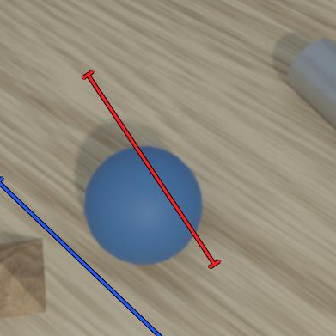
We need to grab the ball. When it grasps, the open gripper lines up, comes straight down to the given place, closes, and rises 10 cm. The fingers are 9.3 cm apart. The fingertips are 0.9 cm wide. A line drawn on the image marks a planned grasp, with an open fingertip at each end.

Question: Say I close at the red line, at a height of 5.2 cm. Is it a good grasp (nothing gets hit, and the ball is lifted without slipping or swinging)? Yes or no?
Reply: No
